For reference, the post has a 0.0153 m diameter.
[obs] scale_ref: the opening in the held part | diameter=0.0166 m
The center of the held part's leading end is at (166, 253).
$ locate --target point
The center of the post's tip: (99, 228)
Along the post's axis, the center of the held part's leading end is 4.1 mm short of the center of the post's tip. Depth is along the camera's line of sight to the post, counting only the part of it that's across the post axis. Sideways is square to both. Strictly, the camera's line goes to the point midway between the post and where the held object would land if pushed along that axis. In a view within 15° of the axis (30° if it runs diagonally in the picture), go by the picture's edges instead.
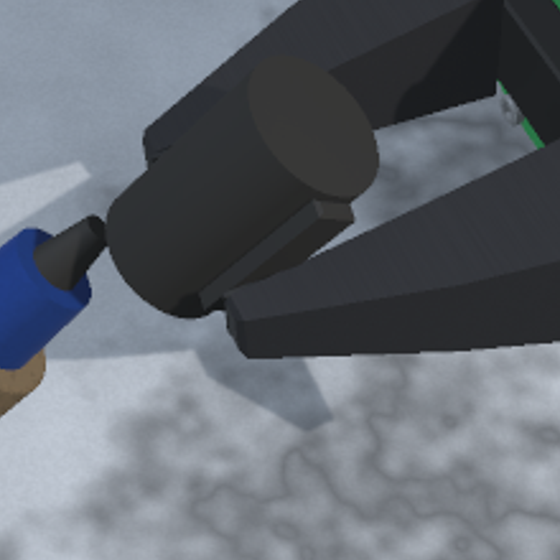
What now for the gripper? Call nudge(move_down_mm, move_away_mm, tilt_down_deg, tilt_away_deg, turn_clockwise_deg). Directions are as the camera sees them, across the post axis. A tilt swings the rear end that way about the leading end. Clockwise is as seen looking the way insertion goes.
nudge(-8.4, -2.1, 1, 15, 0)

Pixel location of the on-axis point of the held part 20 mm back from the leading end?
(256, 175)

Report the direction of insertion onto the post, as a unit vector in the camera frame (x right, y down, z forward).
[-0.66, 0.53, 0.53]

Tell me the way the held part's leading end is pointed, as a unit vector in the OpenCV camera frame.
[-0.53, 0.42, 0.73]

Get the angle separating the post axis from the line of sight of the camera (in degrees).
62

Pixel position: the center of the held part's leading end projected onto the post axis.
(120, 210)

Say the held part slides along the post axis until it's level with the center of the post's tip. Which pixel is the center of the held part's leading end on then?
(145, 271)

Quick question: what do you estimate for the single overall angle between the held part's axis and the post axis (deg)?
15
